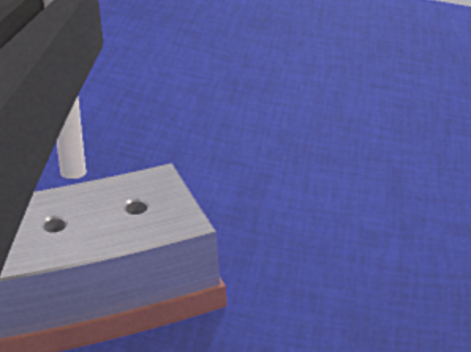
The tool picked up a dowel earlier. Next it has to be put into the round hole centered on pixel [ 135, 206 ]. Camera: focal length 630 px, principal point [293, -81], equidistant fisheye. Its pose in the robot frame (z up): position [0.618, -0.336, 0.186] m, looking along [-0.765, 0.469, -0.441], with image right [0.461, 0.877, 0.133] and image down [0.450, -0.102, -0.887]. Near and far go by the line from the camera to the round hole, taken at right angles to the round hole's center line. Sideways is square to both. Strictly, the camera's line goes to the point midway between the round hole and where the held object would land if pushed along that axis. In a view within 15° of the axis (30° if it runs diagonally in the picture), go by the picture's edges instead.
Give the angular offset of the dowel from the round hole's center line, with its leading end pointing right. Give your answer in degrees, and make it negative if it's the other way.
-3
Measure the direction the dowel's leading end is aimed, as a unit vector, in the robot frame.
[0.34, -0.06, -0.94]
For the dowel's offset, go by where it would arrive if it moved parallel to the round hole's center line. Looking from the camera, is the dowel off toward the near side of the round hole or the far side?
Near side
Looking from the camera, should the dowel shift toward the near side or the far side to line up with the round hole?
Far side
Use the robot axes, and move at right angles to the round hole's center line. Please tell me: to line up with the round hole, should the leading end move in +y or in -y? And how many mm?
18.4 mm +y
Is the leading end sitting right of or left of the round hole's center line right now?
Left
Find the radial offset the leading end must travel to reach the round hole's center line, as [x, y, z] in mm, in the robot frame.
[-17.8, 18.4, -4.7]
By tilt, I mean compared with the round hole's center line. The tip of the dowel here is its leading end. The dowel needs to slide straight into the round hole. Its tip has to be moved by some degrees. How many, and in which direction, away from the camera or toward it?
5 degrees, away from the camera.
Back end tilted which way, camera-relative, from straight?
Away from the camera.
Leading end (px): [73, 172]
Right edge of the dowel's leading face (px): [85, 171]
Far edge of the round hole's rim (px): [134, 199]
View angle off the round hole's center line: 51 deg
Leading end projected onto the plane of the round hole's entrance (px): [91, 258]
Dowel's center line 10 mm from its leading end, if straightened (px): [67, 139]
